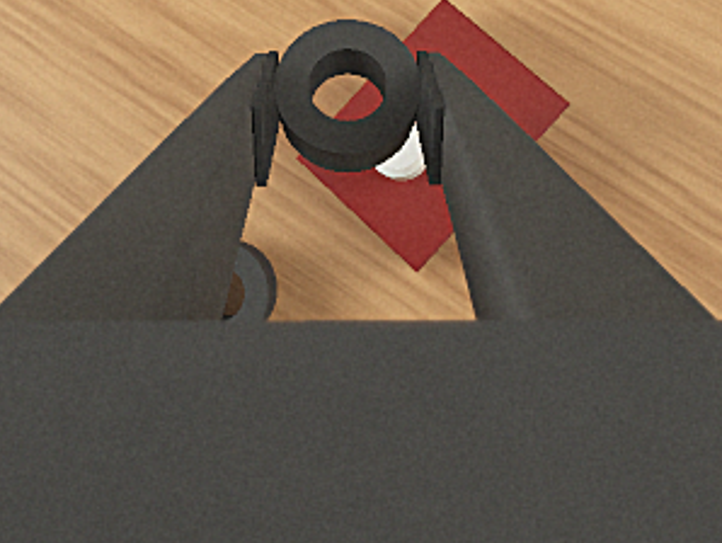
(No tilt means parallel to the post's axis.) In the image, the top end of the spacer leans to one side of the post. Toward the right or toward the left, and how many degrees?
Toward the right, 7.1°
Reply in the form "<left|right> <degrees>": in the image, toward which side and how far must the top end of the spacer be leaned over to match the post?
left 7.1
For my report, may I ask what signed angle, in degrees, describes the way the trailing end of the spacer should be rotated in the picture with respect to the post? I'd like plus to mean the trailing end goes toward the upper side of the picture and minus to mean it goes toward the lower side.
-14.5°
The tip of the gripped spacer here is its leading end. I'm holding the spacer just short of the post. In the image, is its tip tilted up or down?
Down
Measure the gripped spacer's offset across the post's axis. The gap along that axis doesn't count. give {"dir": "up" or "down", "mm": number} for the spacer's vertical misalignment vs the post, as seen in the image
{"dir": "up", "mm": 7.1}
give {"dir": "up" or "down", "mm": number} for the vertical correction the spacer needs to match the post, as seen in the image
{"dir": "down", "mm": 7.1}
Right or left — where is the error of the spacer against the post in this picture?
Left
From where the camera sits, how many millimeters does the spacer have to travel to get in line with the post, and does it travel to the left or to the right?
9.7 mm, to the right
